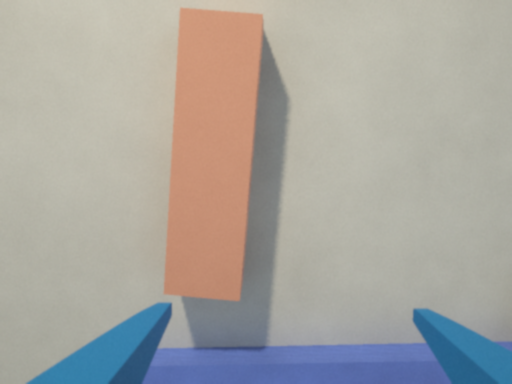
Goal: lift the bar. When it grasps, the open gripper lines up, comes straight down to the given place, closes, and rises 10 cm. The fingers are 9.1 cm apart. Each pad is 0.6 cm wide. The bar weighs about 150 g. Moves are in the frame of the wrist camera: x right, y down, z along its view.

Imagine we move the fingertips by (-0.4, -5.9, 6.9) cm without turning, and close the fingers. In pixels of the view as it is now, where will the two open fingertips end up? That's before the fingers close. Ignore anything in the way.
(188, 165) and (357, 167)

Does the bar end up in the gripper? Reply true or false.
false
